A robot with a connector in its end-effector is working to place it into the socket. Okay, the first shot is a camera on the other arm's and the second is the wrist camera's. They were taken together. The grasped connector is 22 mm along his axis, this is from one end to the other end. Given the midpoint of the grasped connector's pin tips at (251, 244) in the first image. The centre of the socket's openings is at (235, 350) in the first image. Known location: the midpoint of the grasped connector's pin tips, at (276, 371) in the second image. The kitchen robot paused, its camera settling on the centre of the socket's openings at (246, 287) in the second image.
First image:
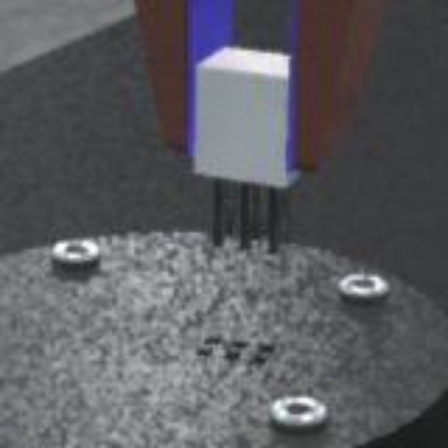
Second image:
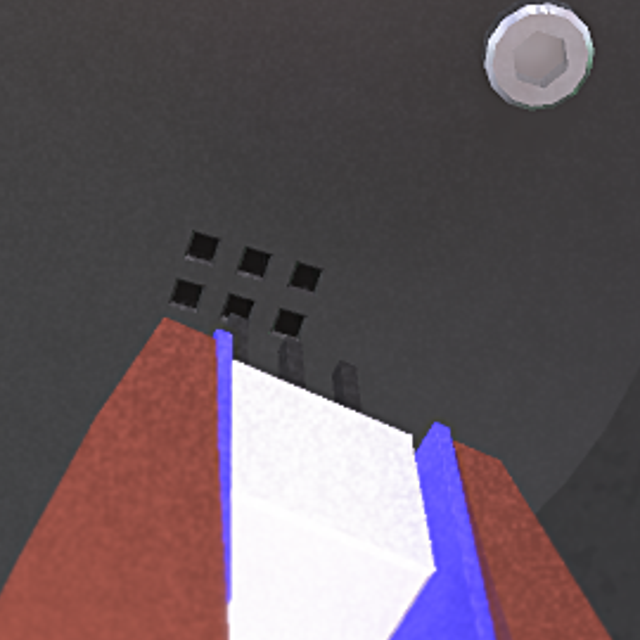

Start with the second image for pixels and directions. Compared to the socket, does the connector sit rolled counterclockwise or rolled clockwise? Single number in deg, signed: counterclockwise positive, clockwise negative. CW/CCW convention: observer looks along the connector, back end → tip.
-8.0
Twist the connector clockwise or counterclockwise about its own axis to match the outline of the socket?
counterclockwise
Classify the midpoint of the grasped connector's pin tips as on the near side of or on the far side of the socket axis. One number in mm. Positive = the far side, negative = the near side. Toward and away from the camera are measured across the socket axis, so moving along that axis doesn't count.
-1
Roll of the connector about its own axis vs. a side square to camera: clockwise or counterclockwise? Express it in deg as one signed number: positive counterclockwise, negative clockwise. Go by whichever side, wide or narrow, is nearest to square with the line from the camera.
-28.6
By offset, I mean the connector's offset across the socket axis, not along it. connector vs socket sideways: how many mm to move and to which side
2 mm, left
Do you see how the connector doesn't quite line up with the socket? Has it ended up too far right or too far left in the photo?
It's ended up too far right.
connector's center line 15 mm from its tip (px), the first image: (254, 124)
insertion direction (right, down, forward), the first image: [-0.01, 0.87, 0.49]
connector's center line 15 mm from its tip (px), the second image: (283, 509)
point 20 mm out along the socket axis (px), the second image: (249, 441)
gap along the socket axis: 14 mm
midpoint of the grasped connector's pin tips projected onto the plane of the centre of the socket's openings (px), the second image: (272, 273)
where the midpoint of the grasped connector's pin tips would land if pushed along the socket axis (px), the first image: (248, 346)
